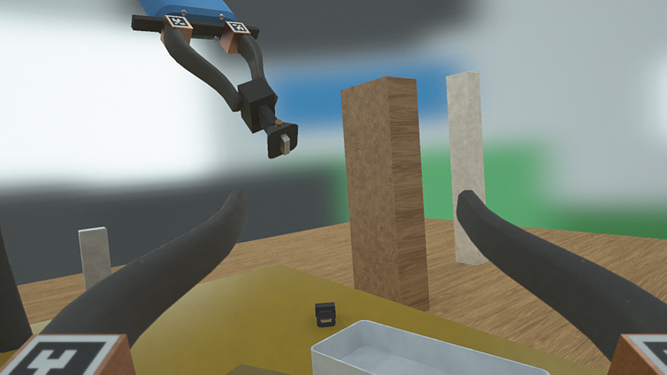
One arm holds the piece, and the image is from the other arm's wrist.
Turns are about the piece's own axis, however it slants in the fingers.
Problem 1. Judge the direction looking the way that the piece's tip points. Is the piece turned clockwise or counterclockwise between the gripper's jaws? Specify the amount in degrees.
clockwise, 22°
